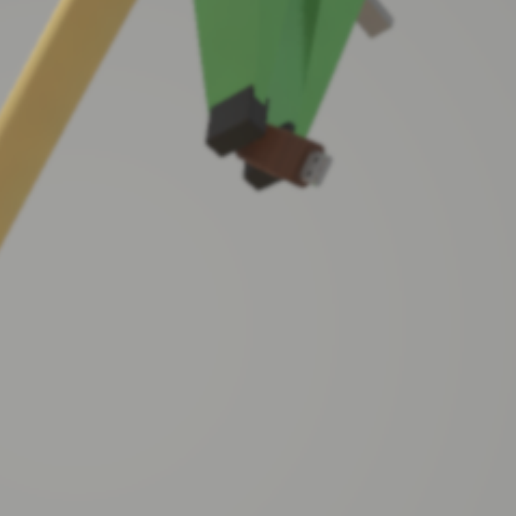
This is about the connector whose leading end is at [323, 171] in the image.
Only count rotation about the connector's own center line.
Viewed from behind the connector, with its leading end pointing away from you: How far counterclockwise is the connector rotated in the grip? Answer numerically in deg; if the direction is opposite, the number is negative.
-16

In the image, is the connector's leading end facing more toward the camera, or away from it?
Toward

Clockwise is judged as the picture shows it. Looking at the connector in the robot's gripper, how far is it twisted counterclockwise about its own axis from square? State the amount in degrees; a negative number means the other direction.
16
